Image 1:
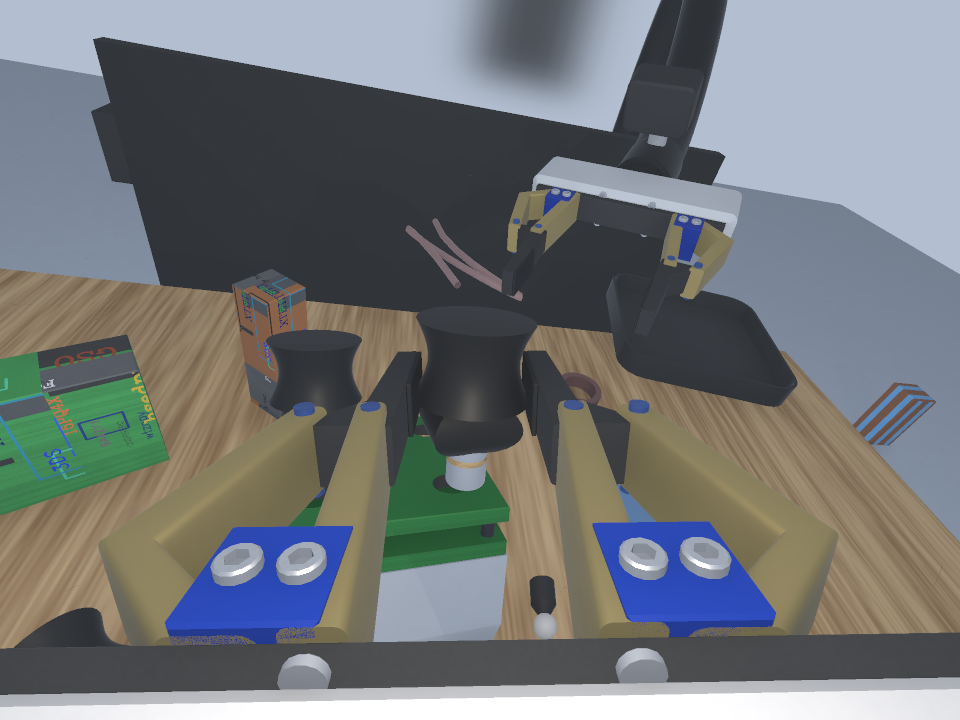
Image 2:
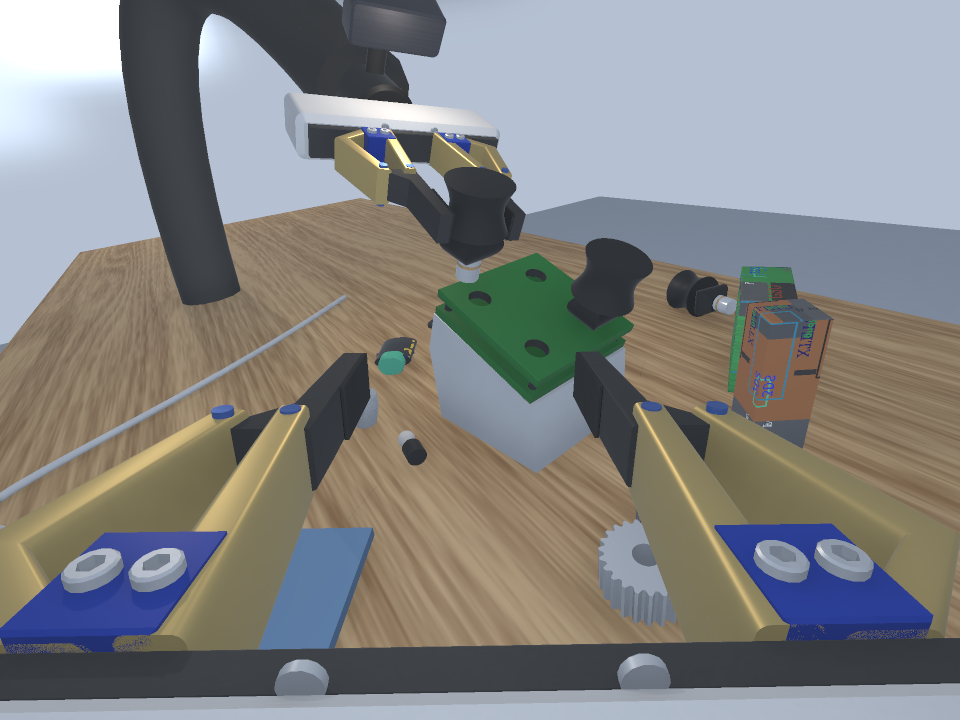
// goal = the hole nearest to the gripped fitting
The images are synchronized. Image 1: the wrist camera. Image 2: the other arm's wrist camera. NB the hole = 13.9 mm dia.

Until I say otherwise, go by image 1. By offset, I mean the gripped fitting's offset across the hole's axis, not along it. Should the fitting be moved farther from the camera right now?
Yes
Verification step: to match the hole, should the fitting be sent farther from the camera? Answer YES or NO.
YES
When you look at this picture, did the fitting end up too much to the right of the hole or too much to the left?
right
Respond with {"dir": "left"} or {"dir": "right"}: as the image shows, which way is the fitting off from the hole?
{"dir": "right"}
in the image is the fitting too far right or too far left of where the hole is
too far right
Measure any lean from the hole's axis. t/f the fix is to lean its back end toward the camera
false
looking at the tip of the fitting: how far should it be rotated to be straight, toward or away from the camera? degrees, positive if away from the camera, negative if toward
-3°
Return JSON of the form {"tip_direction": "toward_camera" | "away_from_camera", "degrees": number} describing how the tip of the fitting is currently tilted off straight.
{"tip_direction": "away_from_camera", "degrees": 3}
